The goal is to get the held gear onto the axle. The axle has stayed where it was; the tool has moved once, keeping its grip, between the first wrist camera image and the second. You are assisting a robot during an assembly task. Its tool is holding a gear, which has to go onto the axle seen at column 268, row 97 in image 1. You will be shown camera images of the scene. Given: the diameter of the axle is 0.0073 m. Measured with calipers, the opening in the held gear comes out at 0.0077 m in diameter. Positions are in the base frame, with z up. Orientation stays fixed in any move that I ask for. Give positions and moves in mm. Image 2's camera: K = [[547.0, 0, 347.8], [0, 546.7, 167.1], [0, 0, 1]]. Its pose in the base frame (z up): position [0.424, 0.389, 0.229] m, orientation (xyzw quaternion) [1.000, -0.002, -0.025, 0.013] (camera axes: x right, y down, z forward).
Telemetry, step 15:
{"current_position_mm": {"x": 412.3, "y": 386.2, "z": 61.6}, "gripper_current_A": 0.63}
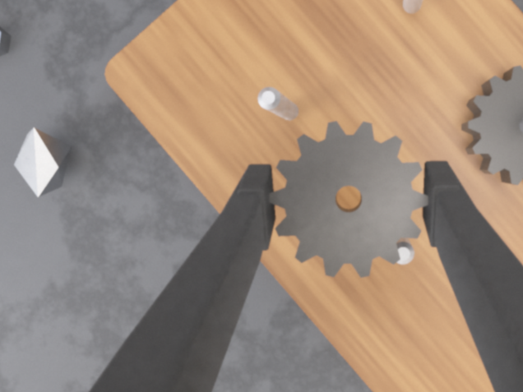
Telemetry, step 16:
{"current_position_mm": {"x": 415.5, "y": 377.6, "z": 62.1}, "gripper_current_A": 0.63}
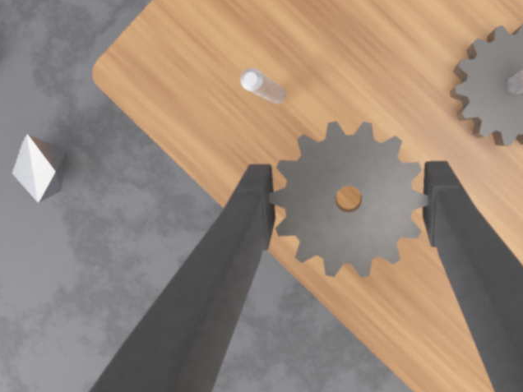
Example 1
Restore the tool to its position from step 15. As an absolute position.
{"x": 412.3, "y": 386.2, "z": 61.6}
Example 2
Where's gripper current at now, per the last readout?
0.63 A
